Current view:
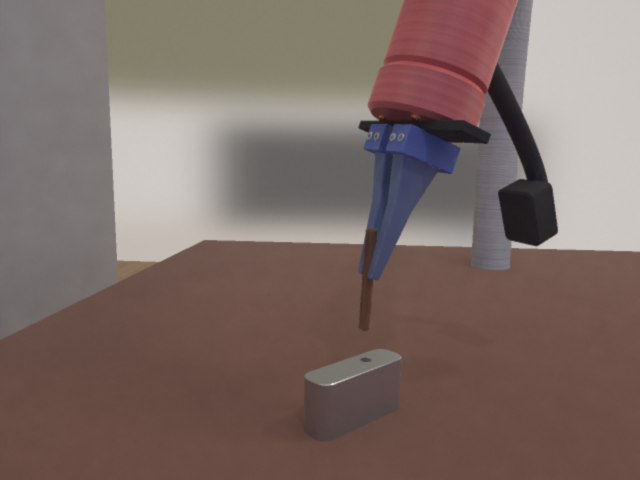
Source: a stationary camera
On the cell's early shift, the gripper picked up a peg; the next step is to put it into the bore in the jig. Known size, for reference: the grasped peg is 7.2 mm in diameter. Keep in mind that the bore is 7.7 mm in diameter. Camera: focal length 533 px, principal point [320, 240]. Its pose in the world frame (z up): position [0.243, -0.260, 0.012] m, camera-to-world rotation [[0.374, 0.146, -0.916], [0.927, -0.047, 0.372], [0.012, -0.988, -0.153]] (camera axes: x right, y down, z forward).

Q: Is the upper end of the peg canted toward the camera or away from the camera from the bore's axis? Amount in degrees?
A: 2° toward
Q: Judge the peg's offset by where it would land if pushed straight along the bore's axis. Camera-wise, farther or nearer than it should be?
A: Farther
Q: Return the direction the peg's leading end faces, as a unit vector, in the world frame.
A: [-0.05, -0.03, -1.00]
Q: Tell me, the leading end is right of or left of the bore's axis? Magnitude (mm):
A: 2 mm left
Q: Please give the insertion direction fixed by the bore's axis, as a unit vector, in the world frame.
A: [0.00, 0.00, -1.00]
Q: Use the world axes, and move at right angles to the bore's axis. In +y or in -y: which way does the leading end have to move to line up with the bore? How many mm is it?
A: 0 mm
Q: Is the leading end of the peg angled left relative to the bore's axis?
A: Yes
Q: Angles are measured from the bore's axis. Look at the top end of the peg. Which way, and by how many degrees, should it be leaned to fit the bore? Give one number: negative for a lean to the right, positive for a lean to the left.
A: +3°
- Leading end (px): [363, 329]
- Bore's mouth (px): [365, 359]
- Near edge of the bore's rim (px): [365, 362]
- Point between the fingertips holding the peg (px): [367, 276]
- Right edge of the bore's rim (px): [371, 360]
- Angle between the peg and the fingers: 17°
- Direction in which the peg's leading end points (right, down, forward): [-0.06, 0.98, 0.19]
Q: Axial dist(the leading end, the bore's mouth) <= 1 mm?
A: No
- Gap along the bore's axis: 19 mm
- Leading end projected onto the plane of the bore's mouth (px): [363, 358]
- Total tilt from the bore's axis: 3°
